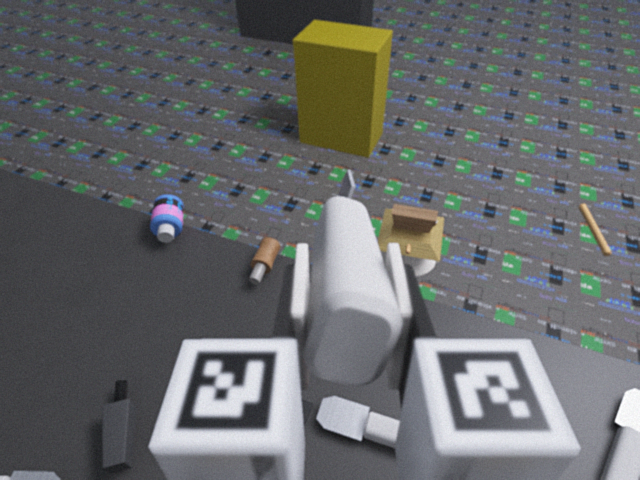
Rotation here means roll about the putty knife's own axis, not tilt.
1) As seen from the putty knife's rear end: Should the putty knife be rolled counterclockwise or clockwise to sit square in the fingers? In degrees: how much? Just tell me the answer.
Counterclockwise, 18°
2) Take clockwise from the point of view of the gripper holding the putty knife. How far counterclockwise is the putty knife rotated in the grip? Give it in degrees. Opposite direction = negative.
-18
